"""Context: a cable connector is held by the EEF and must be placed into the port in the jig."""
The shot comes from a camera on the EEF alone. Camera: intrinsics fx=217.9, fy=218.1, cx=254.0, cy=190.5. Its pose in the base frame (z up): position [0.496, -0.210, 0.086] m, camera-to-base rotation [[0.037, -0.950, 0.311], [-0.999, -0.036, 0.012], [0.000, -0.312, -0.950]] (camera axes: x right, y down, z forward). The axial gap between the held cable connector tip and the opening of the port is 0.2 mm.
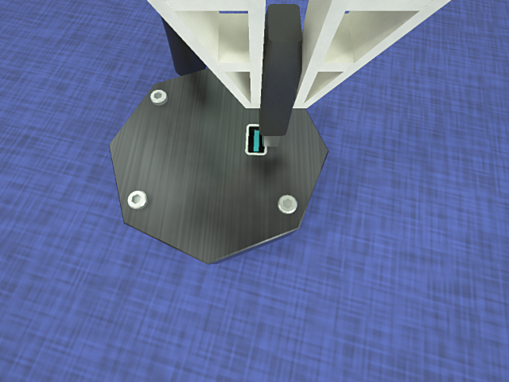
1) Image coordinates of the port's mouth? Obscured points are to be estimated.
(256, 139)
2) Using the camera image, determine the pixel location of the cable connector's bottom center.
(270, 133)
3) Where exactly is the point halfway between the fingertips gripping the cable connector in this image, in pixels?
(276, 94)
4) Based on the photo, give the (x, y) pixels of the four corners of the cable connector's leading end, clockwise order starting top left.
(262, 121), (277, 121), (278, 147), (262, 146)
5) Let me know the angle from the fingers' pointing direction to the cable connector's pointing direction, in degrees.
8 deg
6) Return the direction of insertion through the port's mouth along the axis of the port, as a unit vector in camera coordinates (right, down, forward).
[0.00, 0.31, 0.95]
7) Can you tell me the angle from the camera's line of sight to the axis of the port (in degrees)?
31 deg
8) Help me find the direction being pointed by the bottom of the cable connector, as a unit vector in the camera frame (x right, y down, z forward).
[0.00, 0.32, 0.95]
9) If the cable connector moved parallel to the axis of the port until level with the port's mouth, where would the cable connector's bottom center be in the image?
(270, 134)
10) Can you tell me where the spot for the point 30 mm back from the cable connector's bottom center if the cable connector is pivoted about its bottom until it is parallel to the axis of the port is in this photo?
(279, 59)
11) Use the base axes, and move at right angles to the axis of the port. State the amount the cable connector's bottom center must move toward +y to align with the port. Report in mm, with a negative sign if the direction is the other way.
4.8
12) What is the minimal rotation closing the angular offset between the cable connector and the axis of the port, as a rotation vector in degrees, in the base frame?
[0, 0, 0]
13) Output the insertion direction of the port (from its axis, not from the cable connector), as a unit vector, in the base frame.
[0.00, 0.00, -1.00]
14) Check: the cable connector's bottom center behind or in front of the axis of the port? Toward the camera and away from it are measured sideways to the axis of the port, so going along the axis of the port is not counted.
Behind
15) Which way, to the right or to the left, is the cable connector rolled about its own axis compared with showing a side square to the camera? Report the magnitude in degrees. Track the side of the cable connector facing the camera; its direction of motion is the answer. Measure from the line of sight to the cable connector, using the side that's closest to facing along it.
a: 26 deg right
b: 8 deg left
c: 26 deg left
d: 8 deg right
d
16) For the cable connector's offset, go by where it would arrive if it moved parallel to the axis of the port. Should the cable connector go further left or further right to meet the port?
left
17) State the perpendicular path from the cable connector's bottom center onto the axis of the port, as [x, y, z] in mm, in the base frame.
[-2.3, 4.8, 0.0]
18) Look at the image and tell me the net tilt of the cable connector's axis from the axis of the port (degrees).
0 deg
